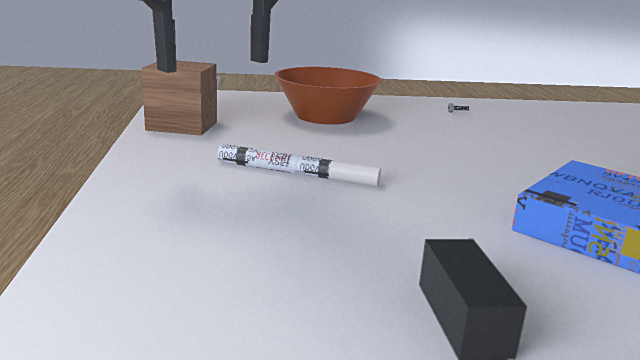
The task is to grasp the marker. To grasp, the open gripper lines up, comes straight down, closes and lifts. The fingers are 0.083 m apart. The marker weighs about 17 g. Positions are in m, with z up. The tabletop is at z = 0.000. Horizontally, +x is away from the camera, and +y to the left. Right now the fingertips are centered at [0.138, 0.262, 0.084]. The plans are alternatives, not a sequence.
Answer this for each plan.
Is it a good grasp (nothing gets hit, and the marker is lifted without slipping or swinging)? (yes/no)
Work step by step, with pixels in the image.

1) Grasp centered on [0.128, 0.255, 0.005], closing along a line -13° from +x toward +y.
Open fingertips: [204, 176] and [239, 146]
Their height above the table: 0.005 m
Way in: clear.
The fingers overlap it by 0.011 m from their tips.
Width at the pads: 0.015 m
Once gripped, the pads press on it head-on.
Weight: about 17 g
Center of mass: [297, 164], 0.066 m horizontally from the middle of where it's gripped
The pads can hold that.
Answer: yes

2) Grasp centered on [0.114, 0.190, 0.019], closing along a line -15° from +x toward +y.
Open fingertips: [283, 169] and [312, 140]
Their height above the table: 0.019 m
Way in: clear.
Between the pads: nothing. They close 0.003 m short of it.
Answer: no

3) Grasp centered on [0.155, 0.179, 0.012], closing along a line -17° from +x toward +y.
Open fingertips: [297, 160] and [325, 134]
Their height above the table: 0.012 m
Way in: a finger hits the marker at [290, 156].
Answer: no

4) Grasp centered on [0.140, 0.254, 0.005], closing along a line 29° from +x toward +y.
Open fingertips: [210, 142] and [244, 171]
Their height above the table: 0.005 m
Way in: clear.
The fingers overlap it by 0.012 m from their tips.
They meet a corner or a slope.
That's too steep for friction to hold.
Answer: no

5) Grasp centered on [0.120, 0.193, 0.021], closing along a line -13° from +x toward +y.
Open fingertips: [282, 164] and [308, 135]
Their height above the table: 0.021 m
Way in: clear.
Between the pads: nothing. They close 0.005 m short of it.
Answer: no

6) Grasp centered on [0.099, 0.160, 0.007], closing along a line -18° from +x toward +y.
Open fingertips: [319, 193] and [348, 160]
Their height above the table: 0.007 m
Way in: clear.
The fingers overlap it by 0.009 m from their tips.
Width at the pads: 0.016 m
Once gripped, the pads press on it head-on.
Weight: about 17 g
Center of mass: [297, 164], 0.033 m horizontally from the middle of where it's gripped
The pads can hold that.
Answer: yes

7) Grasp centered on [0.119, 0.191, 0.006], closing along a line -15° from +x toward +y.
Open fingertips: [281, 182] and [310, 152]
Their height above the table: 0.006 m
Way in: clear.
The fingers overlap it by 0.010 m from their tips.
Width at the pads: 0.015 m
Once gripped, the pads press on it head-on.
Weight: about 17 g
Center of mass: [297, 164], 0.001 m horizontally from the middle of where it's gripped
The pads can hold that.
Answer: yes

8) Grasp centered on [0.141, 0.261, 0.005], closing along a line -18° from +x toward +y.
Open fingertips: [195, 169] and [238, 142]
Their height above the table: 0.005 m
Way in: clear.
The fingers overlap it by 0.011 m from their tips.
Width at the pads: 0.015 m
Once gripped, the pads press on it head-on.
Weight: about 17 g
Center of mass: [297, 164], 0.070 m horizontally from the middle of where it's gripped
The pads can hold that.
Answer: yes
